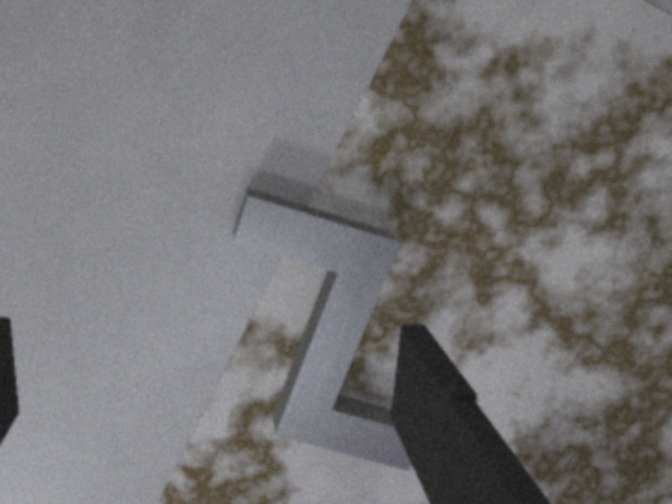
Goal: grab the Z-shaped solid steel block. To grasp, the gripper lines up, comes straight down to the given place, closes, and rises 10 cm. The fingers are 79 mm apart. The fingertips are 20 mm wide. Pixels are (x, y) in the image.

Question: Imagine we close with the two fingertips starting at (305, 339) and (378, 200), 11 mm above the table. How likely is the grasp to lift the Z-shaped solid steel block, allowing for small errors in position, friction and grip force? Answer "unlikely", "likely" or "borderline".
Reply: unlikely
